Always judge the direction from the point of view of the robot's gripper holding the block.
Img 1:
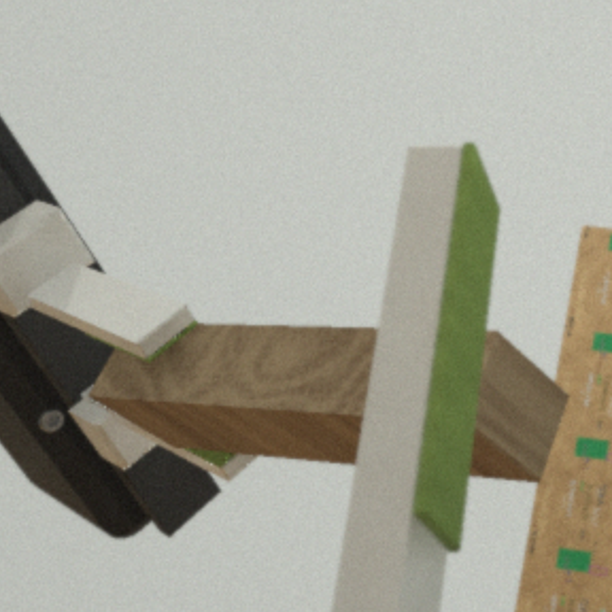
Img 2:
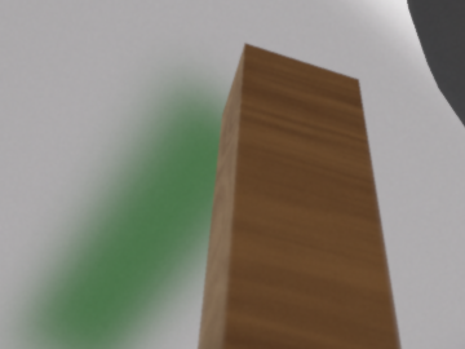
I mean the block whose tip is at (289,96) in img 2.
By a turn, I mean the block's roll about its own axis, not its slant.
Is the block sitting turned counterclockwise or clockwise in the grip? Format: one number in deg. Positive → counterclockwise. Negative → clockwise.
-19.4
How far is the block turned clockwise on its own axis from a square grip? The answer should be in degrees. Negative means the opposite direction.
19.4
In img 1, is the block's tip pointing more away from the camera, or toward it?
toward
